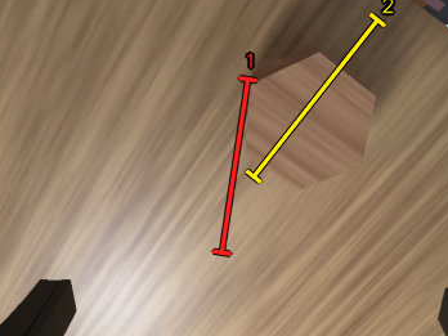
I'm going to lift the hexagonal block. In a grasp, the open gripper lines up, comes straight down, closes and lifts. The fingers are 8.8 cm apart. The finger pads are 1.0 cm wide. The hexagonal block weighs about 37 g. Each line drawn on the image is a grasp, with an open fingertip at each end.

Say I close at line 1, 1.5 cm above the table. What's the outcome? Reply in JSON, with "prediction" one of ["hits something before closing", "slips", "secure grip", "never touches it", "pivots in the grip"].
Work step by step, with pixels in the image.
Open fingertips: (221, 252) and (248, 79)
Way in: a finger hits the hexagonal block at (257, 85).
Answer: {"prediction": "hits something before closing"}
